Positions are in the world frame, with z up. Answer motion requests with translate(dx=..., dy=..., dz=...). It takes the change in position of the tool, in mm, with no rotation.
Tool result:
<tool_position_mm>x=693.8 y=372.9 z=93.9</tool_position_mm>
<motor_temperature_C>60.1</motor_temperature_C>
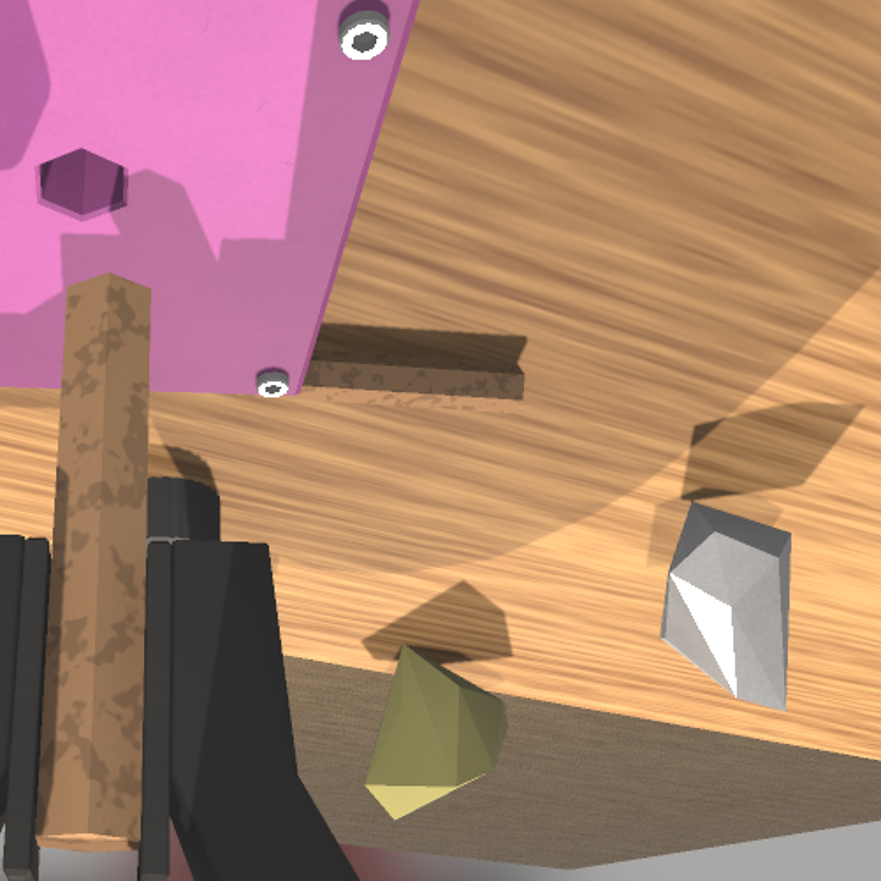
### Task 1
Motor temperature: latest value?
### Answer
60.1 C

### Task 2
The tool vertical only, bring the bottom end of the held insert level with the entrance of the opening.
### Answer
translate(dx=0.0, dy=0.0, dz=-25.2)
